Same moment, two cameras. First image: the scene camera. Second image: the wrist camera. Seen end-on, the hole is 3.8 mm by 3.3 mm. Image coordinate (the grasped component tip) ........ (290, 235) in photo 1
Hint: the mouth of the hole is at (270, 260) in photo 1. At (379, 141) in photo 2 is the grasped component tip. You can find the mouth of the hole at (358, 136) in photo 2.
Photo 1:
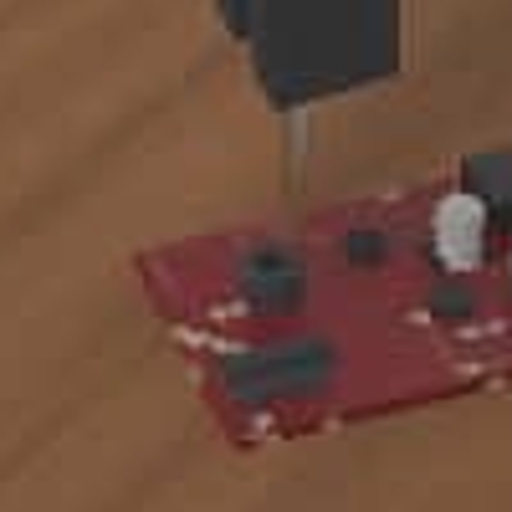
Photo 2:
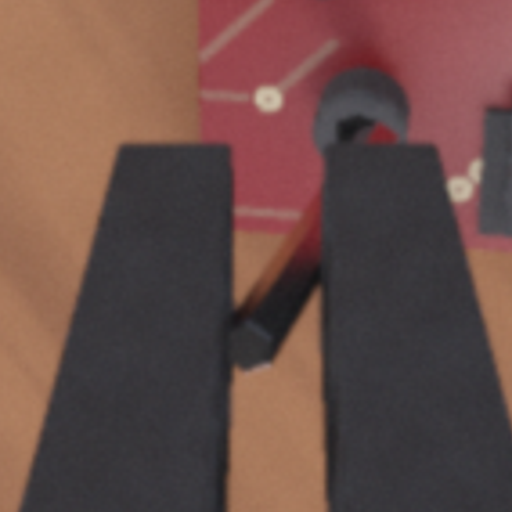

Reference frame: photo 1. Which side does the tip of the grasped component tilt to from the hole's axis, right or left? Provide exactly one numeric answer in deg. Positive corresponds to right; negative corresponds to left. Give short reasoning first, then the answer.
Tip at (290, 235)
10 mm back along its center line: (294, 149)
If it were straight, that would be at (289, 158)
The difference has a component of 5.1 px right
At about 9.67 px/mm, that's 5.1 / 9.67 = 0.5 mm
Its tail end leans asin(0.5 / 10) = 3° that way, so its tip points left
Answer: -3
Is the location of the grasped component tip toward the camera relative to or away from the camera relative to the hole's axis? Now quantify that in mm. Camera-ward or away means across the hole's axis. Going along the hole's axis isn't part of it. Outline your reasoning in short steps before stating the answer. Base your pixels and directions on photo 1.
Photo 1: tip at (290, 235), hole at (270, 260)
Photo 2: tip at (379, 141), hole at (358, 136)
Let g be the gap along the axis, d the offset away from photo 1's camera, and s the offset to the right in photo 1
s ≈ 2.2 mm
In photo 1 it looks 2.6 mm out along the axis: 0.79 g + 0.61 d = 2.6
In photo 2 it looks 1.5 mm across the axis (right is positive): -0.98 d + 0.19 s = 1.5
Solving: g = 4.1 mm, d = -1.1 mm
Answer: 1.1 mm toward
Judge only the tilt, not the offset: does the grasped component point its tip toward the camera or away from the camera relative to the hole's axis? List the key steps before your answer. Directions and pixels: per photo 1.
If it were straight, the grasped component would be seen about 53° from end-on
It's seen about 63° from end-on
Its tail end leans 63 - 53 = 10° away from the camera, so its tip points toward the camera
Answer: Toward
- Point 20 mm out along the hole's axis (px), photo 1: (267, 105)
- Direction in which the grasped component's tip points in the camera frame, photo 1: [-0.01, 0.83, 0.55]
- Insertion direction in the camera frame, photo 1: [0.05, 0.73, 0.68]
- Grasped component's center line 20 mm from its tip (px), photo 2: (307, 253)
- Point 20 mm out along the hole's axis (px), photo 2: (330, 277)
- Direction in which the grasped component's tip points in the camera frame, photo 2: [0.28, -0.25, 0.93]
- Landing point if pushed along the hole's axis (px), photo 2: (383, 117)
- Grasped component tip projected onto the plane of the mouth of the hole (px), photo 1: (290, 266)
